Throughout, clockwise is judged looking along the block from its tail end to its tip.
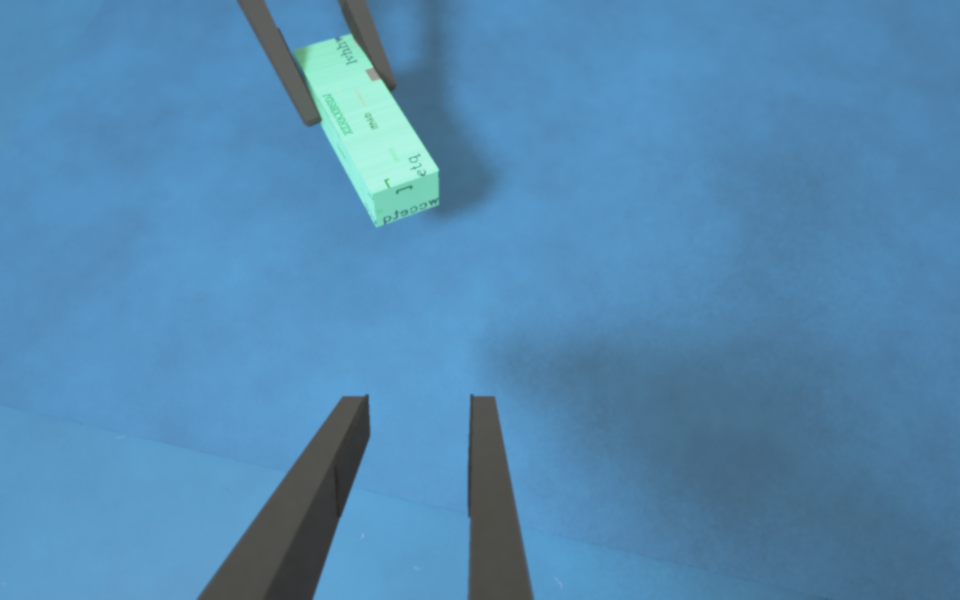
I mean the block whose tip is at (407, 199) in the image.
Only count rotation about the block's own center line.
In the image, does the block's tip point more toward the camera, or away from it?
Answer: Toward
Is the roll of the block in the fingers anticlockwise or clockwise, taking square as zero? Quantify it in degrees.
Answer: 5° anticlockwise
